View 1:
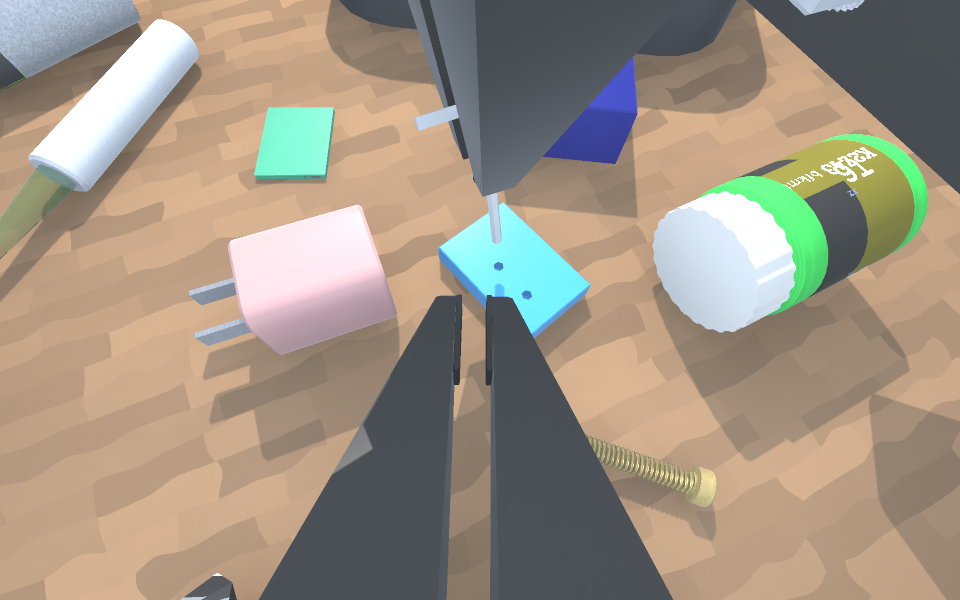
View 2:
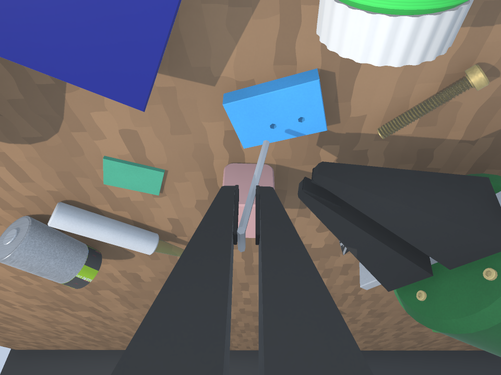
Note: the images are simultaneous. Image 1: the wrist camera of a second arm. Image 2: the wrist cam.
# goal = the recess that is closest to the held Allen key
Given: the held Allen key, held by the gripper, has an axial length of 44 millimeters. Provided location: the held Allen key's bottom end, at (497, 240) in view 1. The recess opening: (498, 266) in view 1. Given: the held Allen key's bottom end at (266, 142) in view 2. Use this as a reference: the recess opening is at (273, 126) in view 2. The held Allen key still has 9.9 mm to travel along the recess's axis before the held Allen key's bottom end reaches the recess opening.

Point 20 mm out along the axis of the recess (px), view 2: (274, 160)
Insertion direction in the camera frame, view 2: [0.01, -0.81, 0.59]
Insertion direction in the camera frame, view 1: [-0.04, 0.42, 0.91]
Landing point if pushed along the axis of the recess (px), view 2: (266, 126)
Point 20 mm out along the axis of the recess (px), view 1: (504, 229)
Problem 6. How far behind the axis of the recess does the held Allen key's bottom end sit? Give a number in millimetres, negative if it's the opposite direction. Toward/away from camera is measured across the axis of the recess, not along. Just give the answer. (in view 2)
-0.3
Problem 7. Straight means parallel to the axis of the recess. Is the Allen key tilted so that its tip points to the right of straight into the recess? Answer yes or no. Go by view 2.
yes
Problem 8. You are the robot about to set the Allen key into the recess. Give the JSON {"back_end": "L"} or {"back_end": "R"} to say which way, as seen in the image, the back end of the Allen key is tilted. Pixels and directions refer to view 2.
{"back_end": "L"}
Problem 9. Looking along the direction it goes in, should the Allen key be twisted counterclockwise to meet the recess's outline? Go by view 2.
Yes.
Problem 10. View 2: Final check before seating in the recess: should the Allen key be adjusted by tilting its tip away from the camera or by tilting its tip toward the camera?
It should be adjusted by tilting its tip 2° away from the camera.
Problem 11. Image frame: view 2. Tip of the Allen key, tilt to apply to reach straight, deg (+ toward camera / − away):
-2°
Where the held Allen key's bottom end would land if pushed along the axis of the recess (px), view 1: (494, 258)
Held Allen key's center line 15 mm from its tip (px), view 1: (493, 201)
